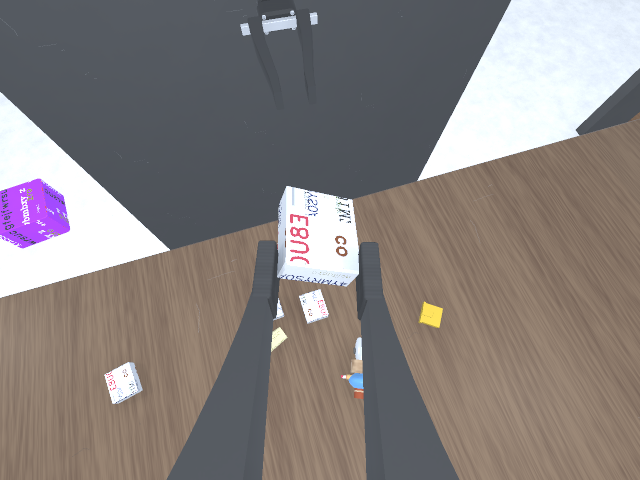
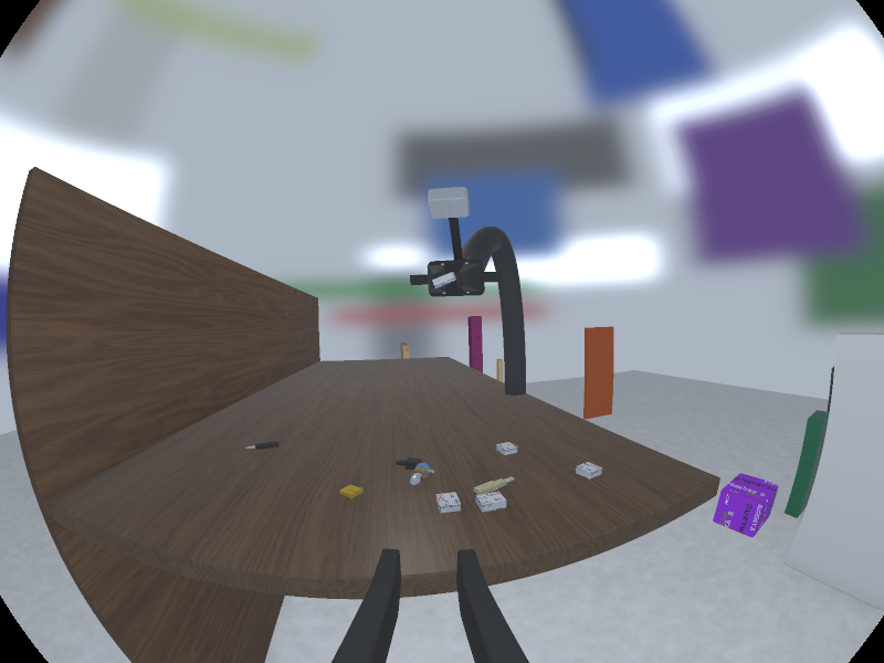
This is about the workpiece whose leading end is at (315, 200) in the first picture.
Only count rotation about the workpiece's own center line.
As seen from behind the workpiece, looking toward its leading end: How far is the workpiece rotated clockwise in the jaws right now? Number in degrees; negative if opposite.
19

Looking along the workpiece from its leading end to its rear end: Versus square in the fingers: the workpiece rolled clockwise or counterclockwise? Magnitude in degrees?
counterclockwise, 19°
